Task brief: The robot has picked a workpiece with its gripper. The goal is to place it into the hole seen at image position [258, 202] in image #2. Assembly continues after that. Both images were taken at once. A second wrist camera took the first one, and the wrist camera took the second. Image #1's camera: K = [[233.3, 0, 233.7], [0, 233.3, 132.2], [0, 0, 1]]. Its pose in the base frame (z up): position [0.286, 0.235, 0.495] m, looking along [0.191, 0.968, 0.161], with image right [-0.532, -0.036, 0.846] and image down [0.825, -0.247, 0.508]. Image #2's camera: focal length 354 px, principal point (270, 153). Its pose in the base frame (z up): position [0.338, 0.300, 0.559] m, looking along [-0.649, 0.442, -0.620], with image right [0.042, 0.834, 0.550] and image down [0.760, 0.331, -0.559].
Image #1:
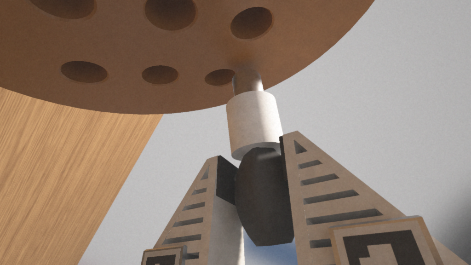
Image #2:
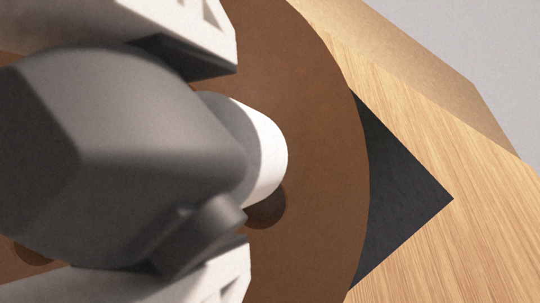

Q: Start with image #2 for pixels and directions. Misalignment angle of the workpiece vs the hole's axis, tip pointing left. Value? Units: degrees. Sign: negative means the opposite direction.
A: -8.7
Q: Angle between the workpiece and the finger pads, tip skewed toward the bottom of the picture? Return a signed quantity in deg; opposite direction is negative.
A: 0.0
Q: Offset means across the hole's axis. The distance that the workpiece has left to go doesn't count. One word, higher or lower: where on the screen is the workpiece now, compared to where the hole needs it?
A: higher
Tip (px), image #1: (246, 78)
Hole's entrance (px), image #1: (220, 78)
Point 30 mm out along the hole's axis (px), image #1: (233, 143)
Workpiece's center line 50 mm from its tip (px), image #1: (266, 199)
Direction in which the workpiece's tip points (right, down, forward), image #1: [-0.11, -0.90, 0.41]
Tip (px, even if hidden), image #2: (257, 157)
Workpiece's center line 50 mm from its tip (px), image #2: (131, 154)
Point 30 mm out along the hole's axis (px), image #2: (238, 221)
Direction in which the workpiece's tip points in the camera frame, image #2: [0.23, 0.02, 0.97]
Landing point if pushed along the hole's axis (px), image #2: (259, 157)
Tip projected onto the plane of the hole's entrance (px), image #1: (243, 68)
